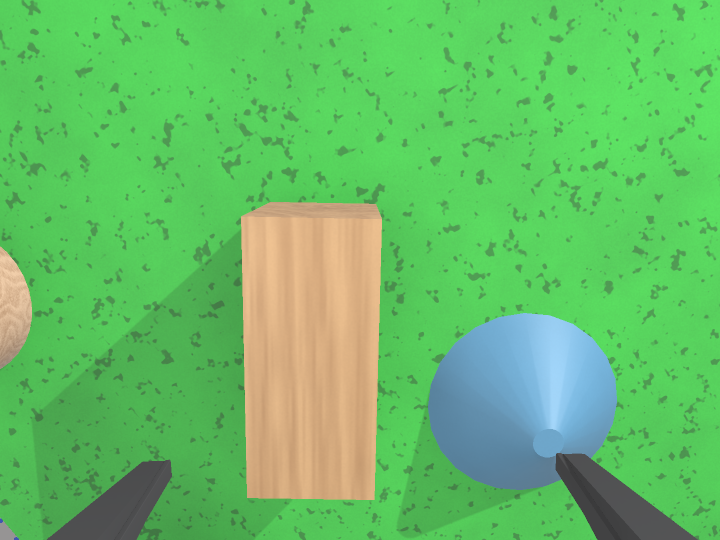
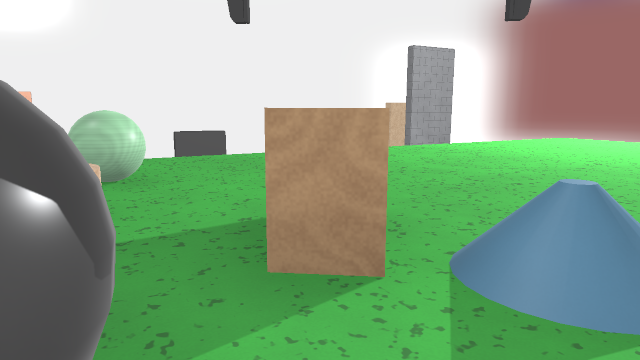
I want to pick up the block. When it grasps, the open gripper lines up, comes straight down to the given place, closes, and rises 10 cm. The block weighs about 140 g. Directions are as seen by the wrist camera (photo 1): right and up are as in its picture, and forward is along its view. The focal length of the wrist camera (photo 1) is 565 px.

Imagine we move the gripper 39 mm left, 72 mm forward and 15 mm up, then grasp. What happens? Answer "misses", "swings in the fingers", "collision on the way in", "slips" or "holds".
holds

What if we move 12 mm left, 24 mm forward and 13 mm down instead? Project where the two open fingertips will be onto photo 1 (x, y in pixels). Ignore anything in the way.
[160, 482] and [489, 476]
